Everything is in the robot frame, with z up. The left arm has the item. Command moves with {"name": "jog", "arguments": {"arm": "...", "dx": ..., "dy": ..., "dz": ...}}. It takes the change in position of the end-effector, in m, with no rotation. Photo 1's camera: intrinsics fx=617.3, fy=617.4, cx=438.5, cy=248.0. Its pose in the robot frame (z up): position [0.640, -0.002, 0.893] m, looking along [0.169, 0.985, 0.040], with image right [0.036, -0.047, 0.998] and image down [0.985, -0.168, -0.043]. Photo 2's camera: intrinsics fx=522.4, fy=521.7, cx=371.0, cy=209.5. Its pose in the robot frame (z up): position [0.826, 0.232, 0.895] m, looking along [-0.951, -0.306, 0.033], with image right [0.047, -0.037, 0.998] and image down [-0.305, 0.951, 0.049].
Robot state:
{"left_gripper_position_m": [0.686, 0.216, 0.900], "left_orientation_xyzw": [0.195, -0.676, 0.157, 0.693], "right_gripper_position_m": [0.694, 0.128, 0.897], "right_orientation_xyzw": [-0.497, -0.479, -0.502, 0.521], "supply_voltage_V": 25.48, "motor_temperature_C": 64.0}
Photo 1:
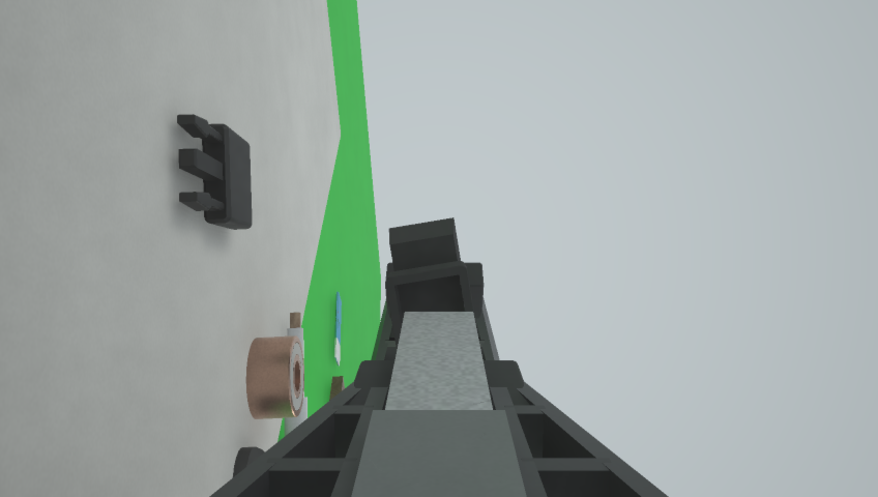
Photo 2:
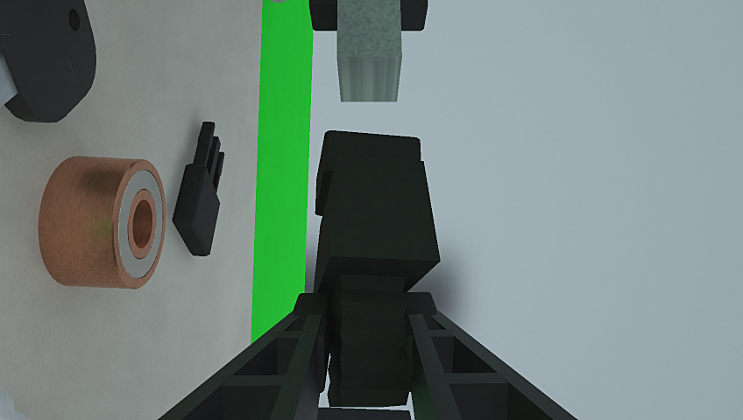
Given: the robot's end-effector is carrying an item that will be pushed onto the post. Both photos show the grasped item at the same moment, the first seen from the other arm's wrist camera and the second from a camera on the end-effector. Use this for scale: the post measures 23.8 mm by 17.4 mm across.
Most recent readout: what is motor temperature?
64.0 C
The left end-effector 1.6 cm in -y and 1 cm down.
{"name": "jog", "arguments": {"arm": "left", "dx": 0.000, "dy": -0.016, "dz": -0.010}}
